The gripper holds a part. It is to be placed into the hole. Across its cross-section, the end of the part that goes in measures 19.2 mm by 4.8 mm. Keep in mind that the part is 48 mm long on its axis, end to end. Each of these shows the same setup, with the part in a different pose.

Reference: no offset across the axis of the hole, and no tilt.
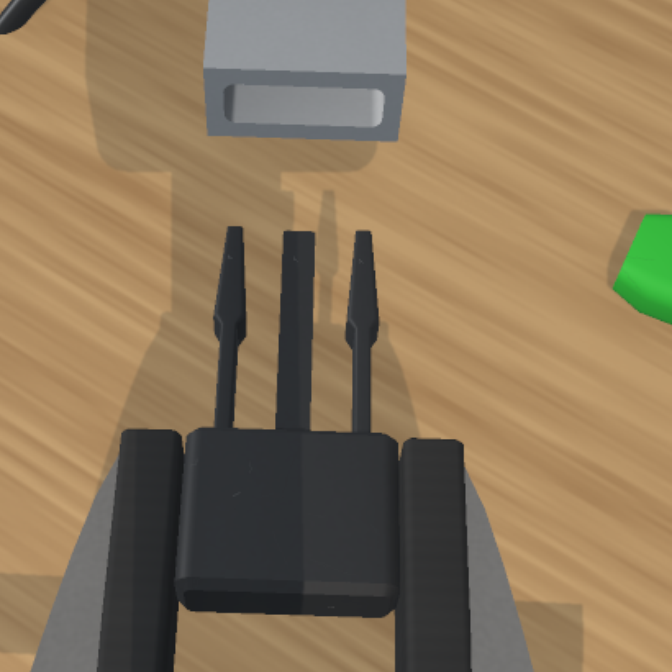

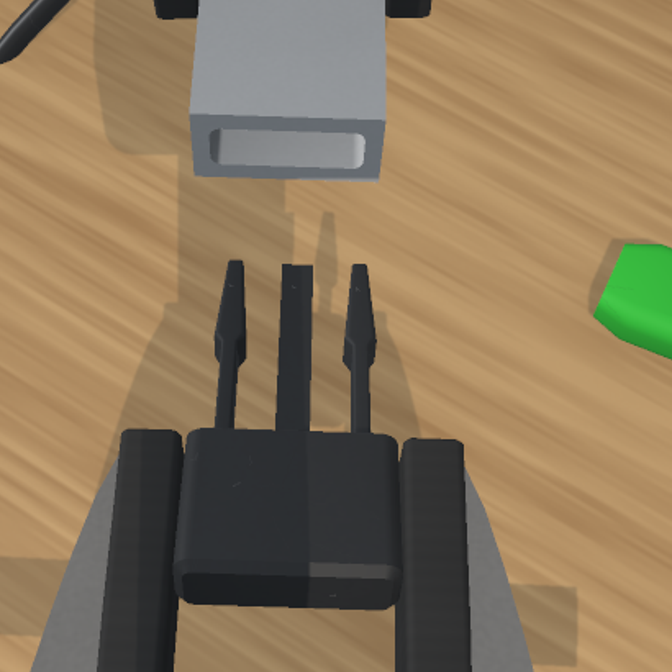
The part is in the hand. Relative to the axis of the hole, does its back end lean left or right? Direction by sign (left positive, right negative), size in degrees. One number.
0
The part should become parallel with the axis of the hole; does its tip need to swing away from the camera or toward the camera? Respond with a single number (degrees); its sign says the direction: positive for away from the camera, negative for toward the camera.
-11
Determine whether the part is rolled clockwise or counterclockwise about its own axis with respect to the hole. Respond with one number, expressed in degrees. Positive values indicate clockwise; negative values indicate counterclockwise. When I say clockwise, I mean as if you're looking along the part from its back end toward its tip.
0
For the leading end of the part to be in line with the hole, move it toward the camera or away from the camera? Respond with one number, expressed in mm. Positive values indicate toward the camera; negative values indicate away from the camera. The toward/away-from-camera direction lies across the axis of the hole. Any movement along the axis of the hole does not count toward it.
-0.3
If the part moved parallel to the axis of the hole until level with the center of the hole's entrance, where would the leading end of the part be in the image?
(301, 148)

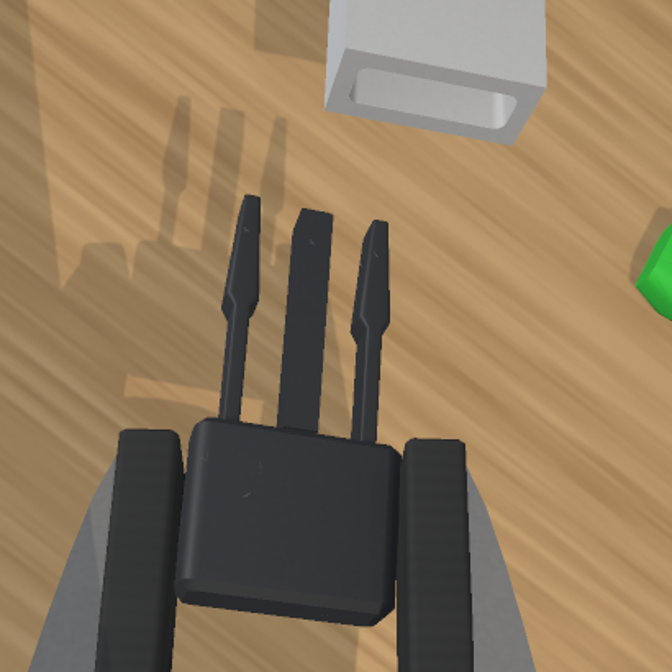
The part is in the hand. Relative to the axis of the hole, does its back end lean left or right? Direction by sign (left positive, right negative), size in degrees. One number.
1
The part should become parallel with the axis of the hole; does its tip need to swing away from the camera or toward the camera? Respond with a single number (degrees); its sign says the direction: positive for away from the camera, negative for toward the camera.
1
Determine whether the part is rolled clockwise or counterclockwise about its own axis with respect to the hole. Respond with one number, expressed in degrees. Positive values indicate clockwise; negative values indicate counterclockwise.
1
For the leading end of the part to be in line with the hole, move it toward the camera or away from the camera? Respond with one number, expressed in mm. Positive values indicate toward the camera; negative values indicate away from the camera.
-3.1
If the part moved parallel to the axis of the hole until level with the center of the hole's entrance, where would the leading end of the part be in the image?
(320, 80)

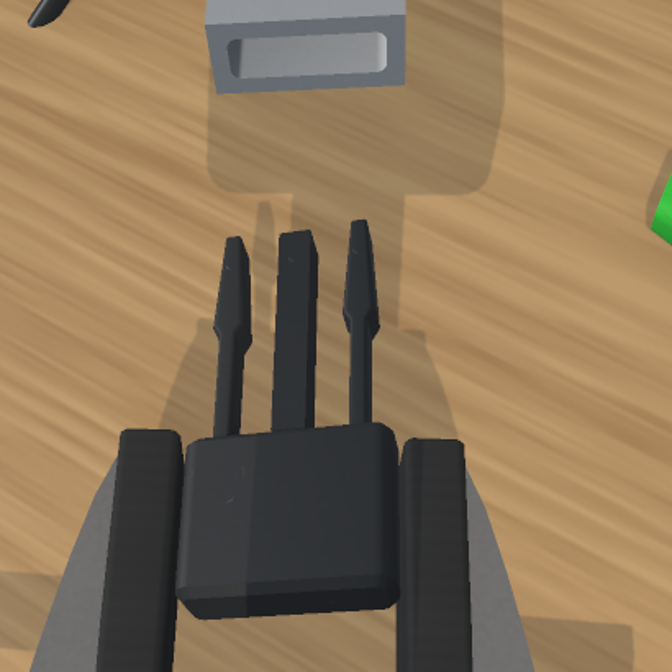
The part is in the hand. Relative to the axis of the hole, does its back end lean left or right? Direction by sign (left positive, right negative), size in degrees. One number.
0
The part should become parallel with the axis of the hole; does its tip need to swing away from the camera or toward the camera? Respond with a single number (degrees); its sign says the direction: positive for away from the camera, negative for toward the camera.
0
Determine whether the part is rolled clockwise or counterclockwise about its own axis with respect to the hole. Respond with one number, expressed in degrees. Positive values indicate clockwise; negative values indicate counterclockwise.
-8
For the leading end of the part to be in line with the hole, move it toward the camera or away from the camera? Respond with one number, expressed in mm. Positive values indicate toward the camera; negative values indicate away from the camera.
1.8
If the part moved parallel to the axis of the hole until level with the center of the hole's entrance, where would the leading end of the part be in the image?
(305, 67)

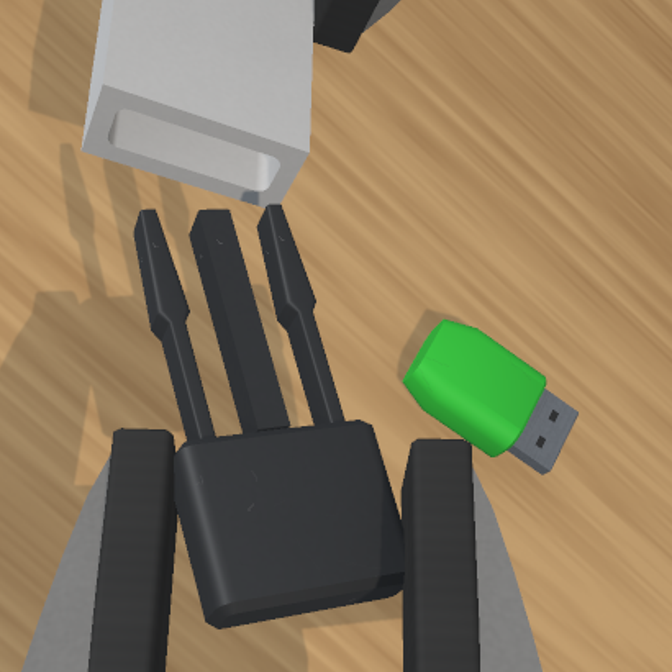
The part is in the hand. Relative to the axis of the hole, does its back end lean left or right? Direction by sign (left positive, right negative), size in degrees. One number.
-18
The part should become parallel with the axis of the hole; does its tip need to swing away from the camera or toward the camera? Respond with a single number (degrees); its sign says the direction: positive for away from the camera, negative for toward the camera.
8
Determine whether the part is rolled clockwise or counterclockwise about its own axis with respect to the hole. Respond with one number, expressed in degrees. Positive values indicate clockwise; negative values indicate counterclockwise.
-5
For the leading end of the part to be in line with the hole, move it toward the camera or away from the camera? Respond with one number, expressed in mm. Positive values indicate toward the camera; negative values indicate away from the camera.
-0.9
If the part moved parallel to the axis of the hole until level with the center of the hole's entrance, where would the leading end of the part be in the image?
(213, 148)

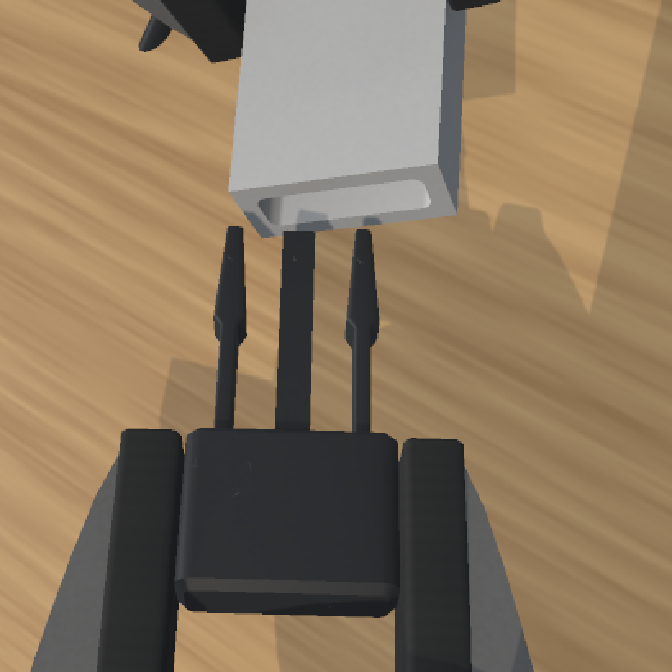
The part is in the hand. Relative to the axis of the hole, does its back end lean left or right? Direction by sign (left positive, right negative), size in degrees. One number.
-2
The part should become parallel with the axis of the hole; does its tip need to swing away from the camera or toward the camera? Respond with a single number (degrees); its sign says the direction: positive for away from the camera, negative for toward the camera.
-12
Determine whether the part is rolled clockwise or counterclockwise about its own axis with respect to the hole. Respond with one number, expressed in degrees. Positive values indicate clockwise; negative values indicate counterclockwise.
19
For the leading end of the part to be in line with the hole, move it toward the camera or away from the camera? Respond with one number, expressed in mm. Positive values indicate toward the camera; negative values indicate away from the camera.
2.0
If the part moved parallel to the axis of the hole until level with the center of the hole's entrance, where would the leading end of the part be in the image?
(301, 209)
